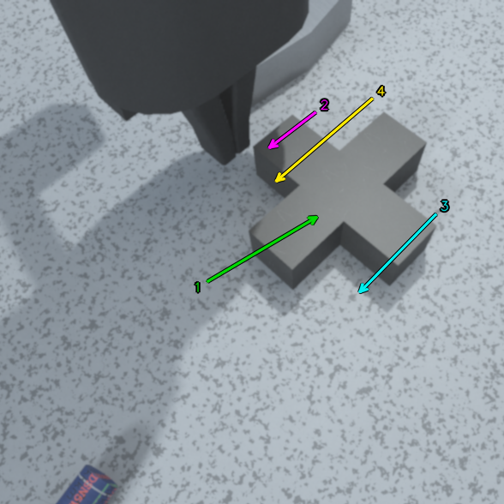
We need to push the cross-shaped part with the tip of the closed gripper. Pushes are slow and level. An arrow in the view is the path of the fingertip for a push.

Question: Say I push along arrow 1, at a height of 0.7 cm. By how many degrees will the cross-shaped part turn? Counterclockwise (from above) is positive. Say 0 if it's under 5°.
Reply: 0
